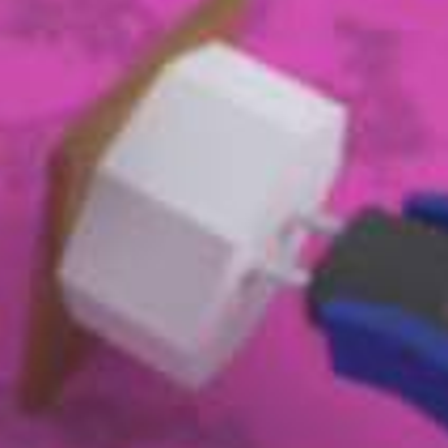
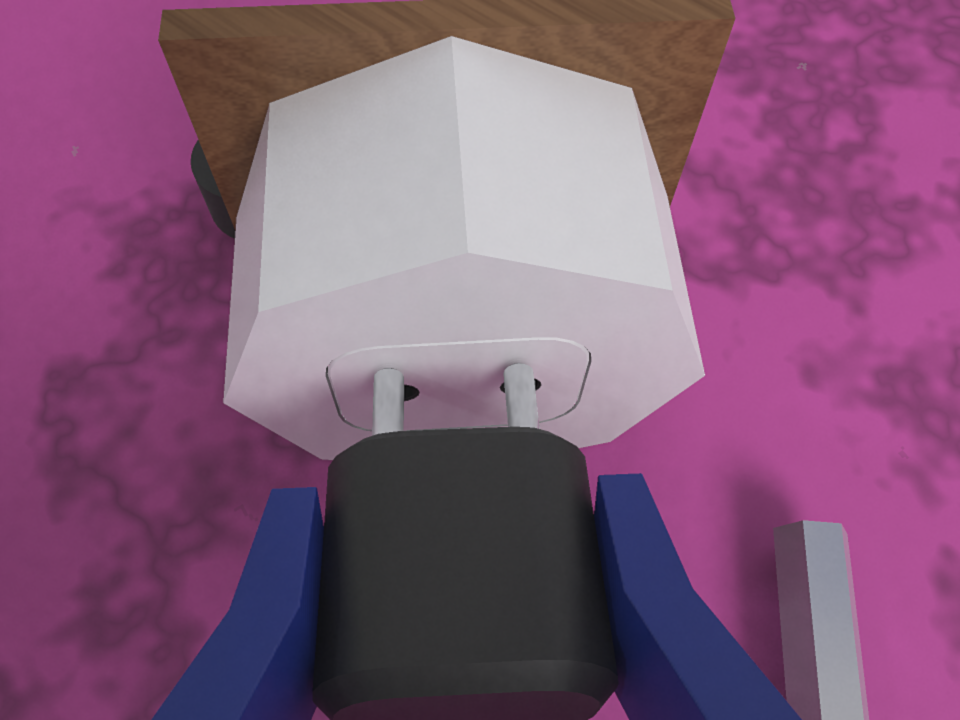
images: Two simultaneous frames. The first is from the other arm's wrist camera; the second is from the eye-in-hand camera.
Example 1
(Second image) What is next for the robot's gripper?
Tilt the held power plug's back end 11 degrees away from the camera, pivoting on its tip. Move the held power plug 0.1 cm right and 0.8 cm away from the camera. Then slide it straight in.
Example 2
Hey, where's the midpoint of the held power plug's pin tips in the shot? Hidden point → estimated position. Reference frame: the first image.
[274, 236]
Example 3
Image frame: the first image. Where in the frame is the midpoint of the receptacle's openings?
[267, 254]
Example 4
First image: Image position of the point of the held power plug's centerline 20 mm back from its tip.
[351, 268]
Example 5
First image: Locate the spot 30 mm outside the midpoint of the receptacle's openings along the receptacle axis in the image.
[378, 317]
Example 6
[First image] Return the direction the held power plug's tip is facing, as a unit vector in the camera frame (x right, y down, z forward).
[-0.80, -0.36, 0.48]
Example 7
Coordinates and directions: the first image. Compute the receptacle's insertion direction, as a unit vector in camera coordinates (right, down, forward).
[-0.81, -0.48, 0.32]
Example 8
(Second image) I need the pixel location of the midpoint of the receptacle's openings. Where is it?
[459, 389]
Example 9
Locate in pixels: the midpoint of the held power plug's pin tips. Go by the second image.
[453, 372]
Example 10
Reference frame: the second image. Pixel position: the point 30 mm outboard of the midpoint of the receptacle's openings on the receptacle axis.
[472, 584]
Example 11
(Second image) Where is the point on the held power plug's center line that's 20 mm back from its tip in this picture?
[458, 492]
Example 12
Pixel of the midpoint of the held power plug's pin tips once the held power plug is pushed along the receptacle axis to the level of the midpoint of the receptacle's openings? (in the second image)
[453, 368]
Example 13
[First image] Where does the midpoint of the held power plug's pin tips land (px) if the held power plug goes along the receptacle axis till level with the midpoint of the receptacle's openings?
[272, 235]
